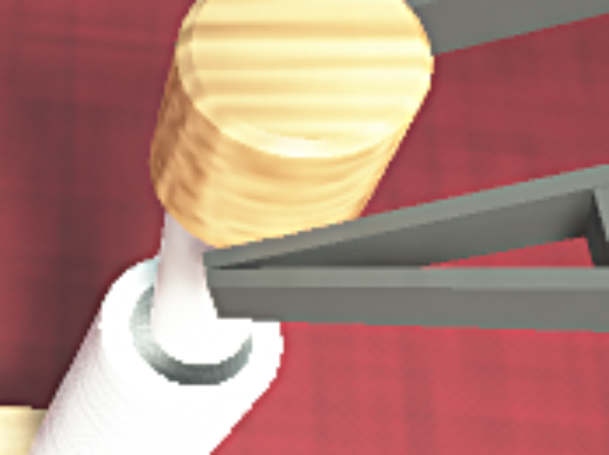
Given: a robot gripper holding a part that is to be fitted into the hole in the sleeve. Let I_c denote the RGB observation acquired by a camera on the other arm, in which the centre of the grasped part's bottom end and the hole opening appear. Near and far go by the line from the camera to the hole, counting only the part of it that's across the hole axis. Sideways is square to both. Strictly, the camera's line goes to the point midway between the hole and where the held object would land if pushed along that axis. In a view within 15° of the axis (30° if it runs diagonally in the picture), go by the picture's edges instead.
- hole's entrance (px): (191, 331)
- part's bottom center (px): (198, 321)
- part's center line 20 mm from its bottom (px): (235, 227)
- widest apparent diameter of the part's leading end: 98 px
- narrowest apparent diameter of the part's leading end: 83 px
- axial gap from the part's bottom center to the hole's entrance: 2 mm
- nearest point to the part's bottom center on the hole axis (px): (198, 321)
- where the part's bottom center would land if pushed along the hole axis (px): (192, 331)

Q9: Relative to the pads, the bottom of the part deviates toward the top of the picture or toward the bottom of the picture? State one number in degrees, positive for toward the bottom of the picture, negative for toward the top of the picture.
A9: 0

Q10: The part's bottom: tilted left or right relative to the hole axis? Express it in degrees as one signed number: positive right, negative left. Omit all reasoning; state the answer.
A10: +6
